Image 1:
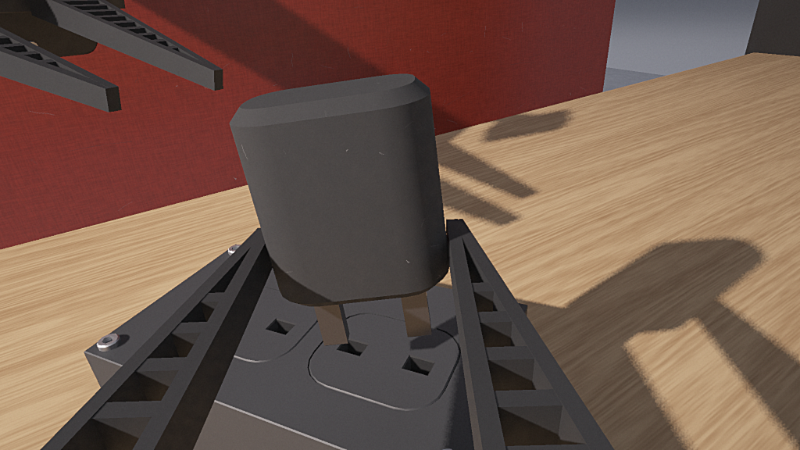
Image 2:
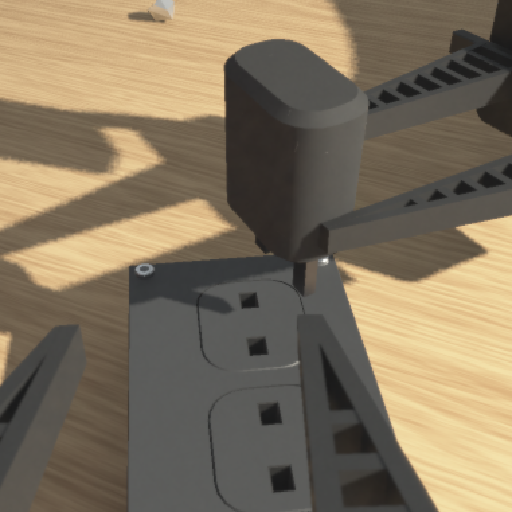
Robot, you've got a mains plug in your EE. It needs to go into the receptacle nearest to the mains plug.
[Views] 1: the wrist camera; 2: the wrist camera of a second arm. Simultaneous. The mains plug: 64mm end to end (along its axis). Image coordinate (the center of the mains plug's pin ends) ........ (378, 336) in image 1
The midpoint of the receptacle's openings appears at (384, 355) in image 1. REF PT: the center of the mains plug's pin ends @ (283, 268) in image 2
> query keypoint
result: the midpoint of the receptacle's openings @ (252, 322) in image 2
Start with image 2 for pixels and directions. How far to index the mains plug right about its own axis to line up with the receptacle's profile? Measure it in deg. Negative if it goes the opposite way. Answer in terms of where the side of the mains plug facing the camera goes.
-23
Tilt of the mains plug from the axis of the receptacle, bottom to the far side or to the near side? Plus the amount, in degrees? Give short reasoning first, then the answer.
Bottom at (283, 268)
50 mm back along its center line: (291, 124)
If it were straight, that would be at (289, 115)
The difference has a component of 8.2 px to the near side
At about 1.76 px/mm, that's 8.2 / 1.76 = 4.7 mm
Its top leans asin(4.7 / 50) = 5° that way, so its bottom points to the far side
So: 5° to the far side
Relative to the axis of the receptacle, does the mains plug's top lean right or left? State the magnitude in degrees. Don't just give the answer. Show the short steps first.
Bottom at (283, 268)
50 mm back along its center line: (291, 124)
If it were straight, that would be at (289, 115)
The difference has a component of 2.4 px right
At about 3.87 px/mm, that's 2.4 / 3.87 = 0.6 mm
Its top leans asin(0.6 / 50) = 1° that way, so its bottom points left
So: 1° right
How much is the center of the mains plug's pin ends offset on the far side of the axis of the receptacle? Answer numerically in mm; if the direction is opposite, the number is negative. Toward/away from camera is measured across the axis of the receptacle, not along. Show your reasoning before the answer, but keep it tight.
Image 2: bottom at (283, 268), receptacle at (252, 322)
Image 1: bottom at (378, 336), receptacle at (384, 355)
Let g be the gap along the axis, d the offset away from image 2's camera, and s the offset to the right in image 2
s ≈ 9.5 mm
In image 2 it looks 16.5 mm out along the axis: 0.75 g + 0.66 d - 0.02 s = 16.5
In image 1 it looks 4.9 mm out along the axis: 0.73 g - 0.42 d - 0.54 s = 4.9
Solving: g = 17.1 mm, d = 5.8 mm
So: 5.8
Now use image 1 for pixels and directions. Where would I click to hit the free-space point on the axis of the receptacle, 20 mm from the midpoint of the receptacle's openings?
(379, 302)
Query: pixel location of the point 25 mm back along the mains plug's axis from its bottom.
(361, 254)
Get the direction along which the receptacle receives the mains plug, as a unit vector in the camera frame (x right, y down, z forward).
[0.06, 0.88, 0.47]
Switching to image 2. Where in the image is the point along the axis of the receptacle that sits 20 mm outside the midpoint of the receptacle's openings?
(252, 272)
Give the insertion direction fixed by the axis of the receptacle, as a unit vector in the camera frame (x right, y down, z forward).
[0.01, 0.75, 0.66]
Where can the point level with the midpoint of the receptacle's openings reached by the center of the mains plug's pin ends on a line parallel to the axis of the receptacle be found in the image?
(282, 310)
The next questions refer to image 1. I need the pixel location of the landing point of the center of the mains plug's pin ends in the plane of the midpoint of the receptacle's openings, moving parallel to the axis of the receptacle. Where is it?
(383, 383)
